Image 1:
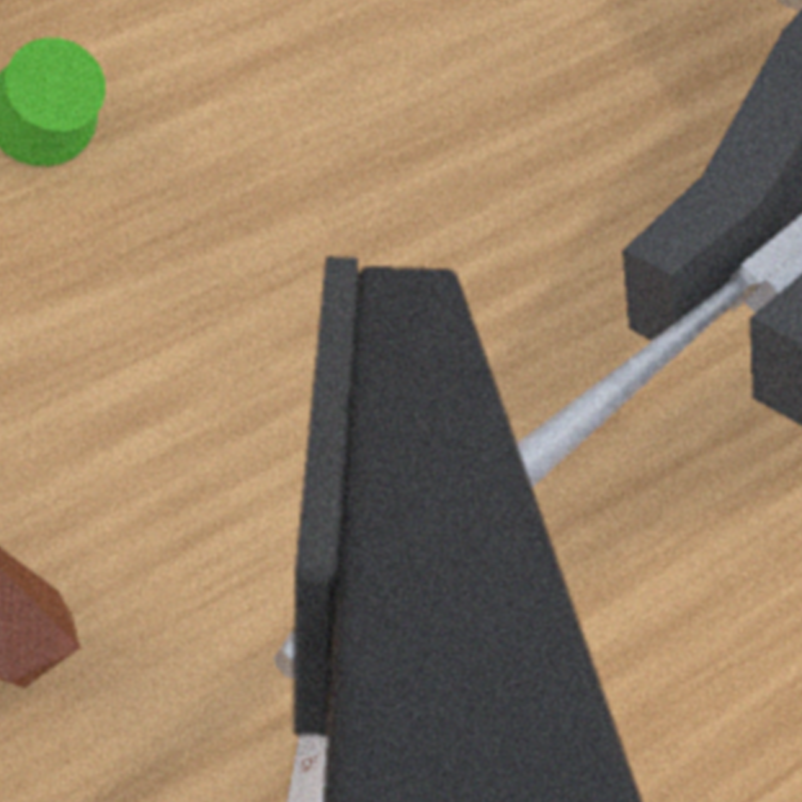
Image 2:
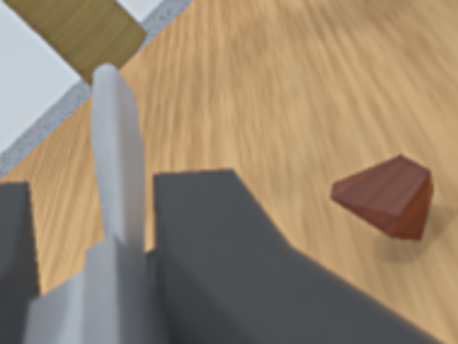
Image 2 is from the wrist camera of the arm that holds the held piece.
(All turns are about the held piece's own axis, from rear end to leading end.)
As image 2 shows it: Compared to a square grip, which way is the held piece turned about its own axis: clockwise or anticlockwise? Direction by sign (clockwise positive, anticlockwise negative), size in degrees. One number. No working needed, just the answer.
-31.5

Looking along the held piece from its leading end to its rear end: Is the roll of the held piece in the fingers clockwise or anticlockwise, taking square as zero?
Clockwise
